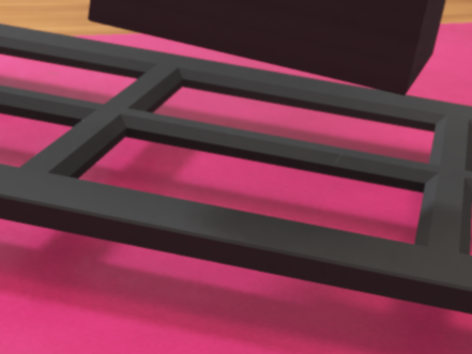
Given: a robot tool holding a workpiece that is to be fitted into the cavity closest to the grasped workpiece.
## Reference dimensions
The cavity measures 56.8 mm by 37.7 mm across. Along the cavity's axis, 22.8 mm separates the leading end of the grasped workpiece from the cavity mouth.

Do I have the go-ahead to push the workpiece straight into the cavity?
Not yet. Tilt the workpiece's top 2.2° left, pivoting on its bottom. Twist it 4.5° counterclockwise, as seen from its top. Then push it straight in.
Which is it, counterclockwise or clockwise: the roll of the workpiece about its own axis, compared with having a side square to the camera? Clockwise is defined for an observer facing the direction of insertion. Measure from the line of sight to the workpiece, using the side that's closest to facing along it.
Clockwise
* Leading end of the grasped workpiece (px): [267, 39]
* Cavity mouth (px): [256, 172]
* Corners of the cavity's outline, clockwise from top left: [63, 171], [127, 117], [427, 173], [415, 240]
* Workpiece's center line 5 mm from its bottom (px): [273, 9]
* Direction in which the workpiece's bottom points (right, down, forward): [-0.16, 0.91, 0.39]
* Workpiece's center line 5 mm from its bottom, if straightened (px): [272, 9]
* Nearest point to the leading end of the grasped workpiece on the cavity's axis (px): [276, 40]
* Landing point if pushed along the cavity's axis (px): [248, 171]
